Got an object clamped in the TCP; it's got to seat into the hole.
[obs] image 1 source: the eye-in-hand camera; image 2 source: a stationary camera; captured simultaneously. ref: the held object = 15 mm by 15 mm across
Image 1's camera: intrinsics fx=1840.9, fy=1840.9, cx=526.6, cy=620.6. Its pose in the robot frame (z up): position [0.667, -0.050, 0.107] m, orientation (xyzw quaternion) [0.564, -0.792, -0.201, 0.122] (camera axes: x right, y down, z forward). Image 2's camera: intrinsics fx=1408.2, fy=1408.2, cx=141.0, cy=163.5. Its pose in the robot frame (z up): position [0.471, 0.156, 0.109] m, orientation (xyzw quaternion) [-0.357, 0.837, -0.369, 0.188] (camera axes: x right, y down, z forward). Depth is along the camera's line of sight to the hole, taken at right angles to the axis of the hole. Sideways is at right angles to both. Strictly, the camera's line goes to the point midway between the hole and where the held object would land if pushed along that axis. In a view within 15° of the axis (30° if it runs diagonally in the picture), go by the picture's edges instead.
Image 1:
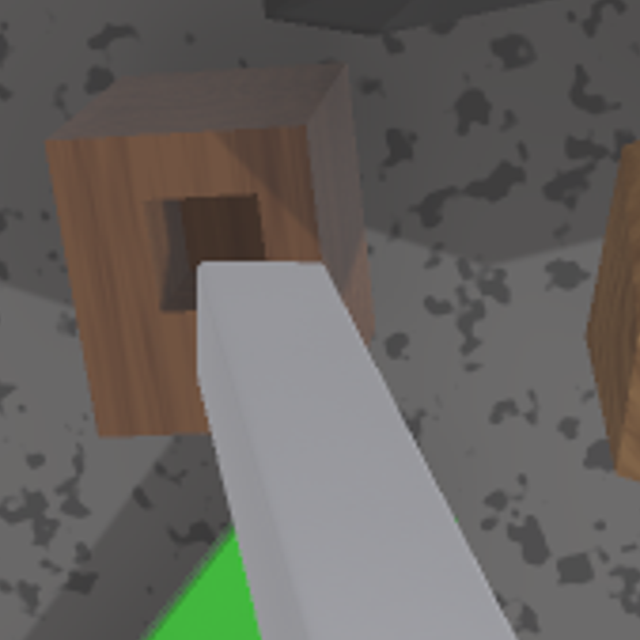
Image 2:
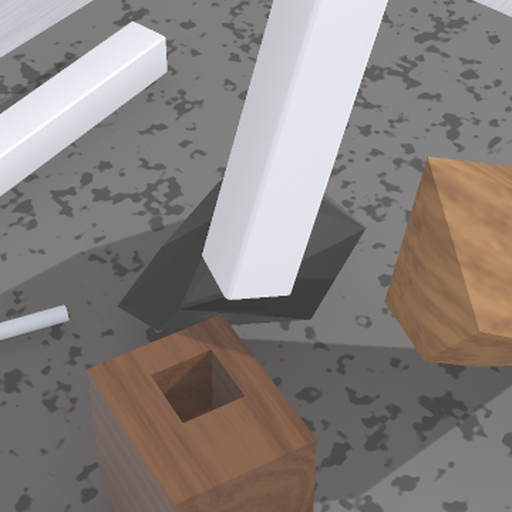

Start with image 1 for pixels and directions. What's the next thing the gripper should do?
Swing the object's tail end 13° left and 9° farther from the camera, pivoting on its leading end. Roll it 8° counterclockwise, as seen from its tail end. Shift the object 10.0 mm left and 6.6 mm farther from the camera. Then push it straight in.
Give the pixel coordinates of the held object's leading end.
(261, 324)
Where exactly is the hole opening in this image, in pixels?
(208, 254)
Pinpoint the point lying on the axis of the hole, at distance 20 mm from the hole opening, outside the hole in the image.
(177, 299)
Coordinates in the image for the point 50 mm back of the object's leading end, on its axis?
(318, 479)
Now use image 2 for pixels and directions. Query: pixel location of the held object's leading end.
(245, 273)
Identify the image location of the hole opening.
(197, 385)
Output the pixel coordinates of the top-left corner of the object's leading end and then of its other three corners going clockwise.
(200, 253), (264, 249), (292, 295), (226, 300)
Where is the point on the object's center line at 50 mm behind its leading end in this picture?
(308, 71)
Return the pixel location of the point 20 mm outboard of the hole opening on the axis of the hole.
(195, 323)
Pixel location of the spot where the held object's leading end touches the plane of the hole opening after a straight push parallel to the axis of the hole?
(246, 367)
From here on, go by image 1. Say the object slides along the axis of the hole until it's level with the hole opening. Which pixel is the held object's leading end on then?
(297, 254)
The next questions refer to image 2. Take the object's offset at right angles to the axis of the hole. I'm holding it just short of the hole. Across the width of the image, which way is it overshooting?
To the right.
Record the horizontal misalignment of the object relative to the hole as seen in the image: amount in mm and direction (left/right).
10.9 mm right
